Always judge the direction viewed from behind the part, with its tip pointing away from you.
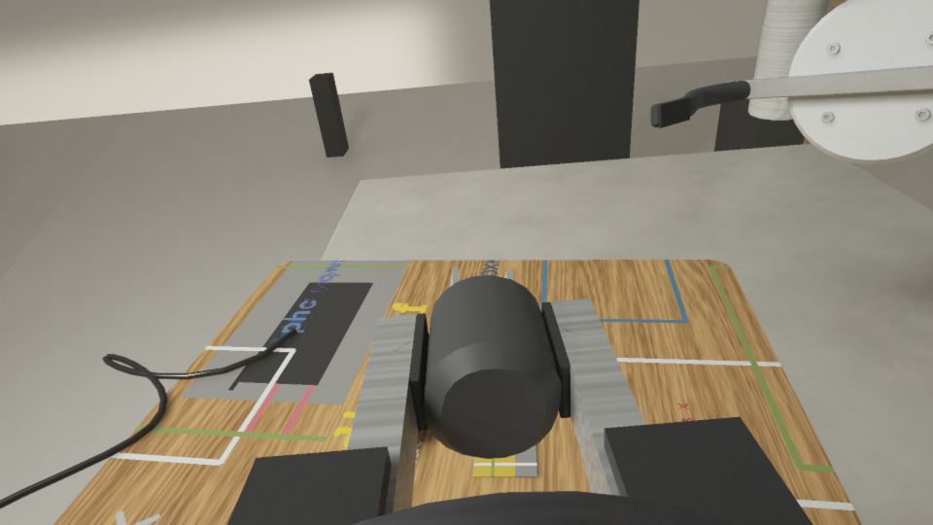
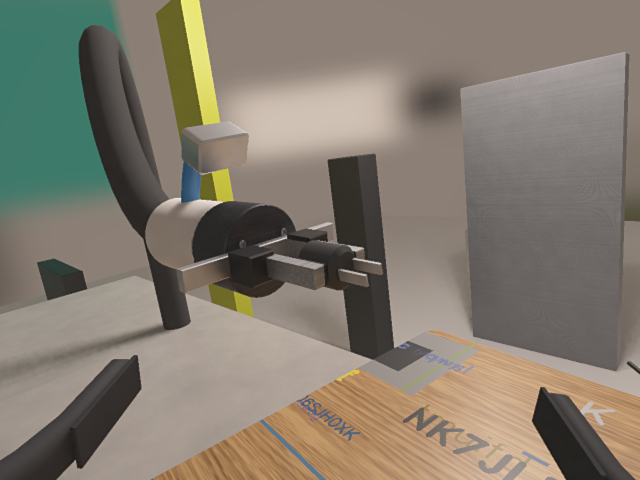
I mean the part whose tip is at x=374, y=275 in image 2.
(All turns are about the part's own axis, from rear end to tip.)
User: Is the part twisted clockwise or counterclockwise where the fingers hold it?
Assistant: Clockwise
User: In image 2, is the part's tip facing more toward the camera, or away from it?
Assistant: Toward
